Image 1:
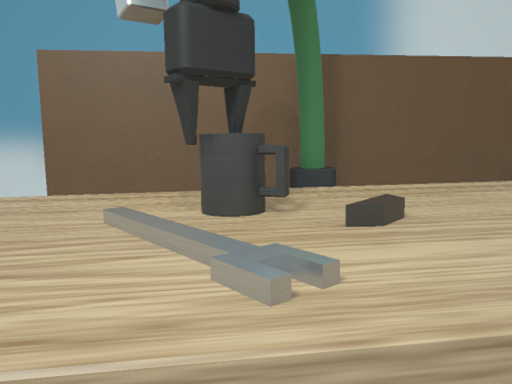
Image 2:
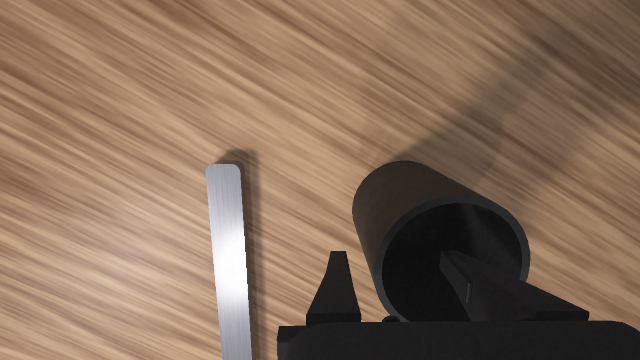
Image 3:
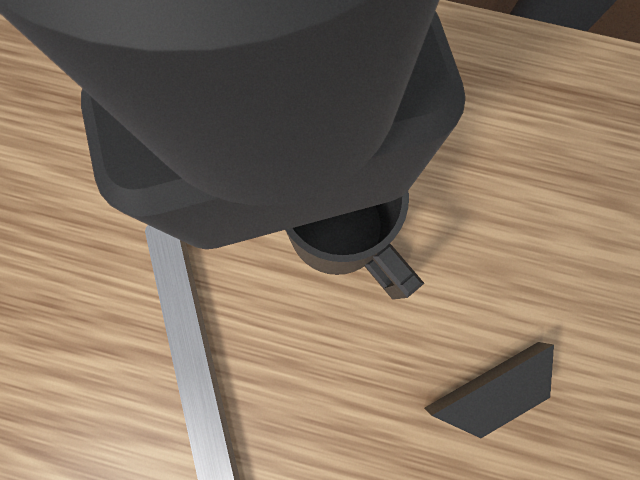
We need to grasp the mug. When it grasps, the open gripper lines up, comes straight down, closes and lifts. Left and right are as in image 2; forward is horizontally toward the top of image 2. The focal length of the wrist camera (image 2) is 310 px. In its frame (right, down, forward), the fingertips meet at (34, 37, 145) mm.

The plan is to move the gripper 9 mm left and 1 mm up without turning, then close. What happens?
It's held firmly, and lifts cleanly.

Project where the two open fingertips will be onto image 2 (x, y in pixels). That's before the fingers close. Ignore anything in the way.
(325, 261) and (420, 261)

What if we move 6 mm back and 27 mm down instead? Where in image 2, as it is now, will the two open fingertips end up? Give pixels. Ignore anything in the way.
(341, 247) and (420, 246)

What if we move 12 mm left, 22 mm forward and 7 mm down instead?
(320, 210) and (412, 210)
